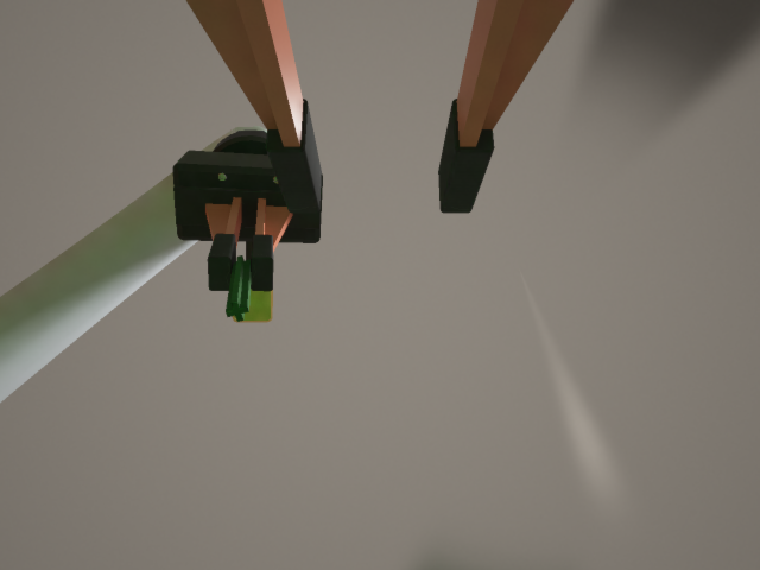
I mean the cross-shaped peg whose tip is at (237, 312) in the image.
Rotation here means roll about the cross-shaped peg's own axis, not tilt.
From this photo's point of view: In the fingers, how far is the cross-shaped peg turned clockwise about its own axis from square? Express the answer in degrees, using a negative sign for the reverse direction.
-16
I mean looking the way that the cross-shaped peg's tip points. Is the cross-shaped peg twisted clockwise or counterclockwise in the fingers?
clockwise
